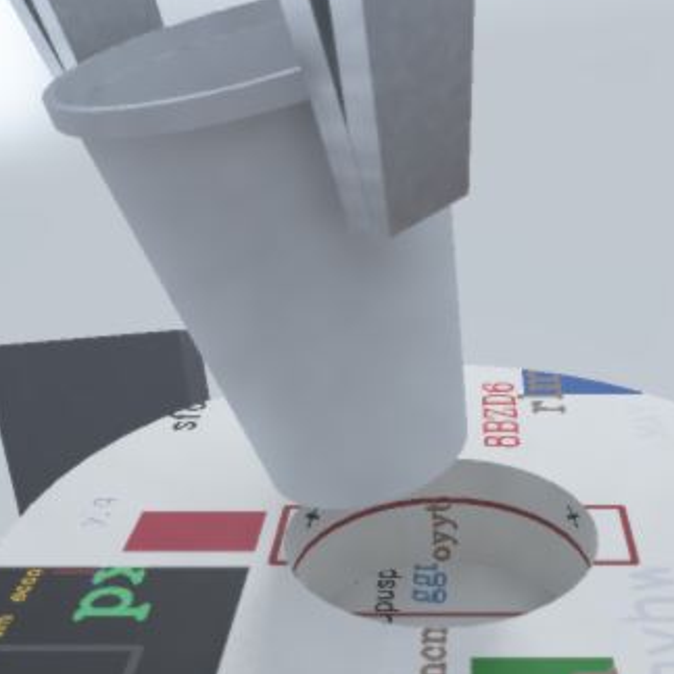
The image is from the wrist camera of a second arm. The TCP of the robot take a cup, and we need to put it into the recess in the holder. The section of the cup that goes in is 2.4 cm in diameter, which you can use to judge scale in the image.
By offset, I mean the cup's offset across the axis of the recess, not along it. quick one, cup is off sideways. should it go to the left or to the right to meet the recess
to the right
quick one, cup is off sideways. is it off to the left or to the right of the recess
to the left
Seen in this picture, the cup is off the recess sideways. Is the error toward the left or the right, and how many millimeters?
Toward the left, 8 mm
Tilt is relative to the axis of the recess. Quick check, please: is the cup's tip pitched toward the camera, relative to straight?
No
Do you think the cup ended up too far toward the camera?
No
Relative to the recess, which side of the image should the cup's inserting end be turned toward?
Left
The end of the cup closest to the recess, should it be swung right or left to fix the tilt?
It should be swung left.
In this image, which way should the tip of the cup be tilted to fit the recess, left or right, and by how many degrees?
Left, 11 degrees
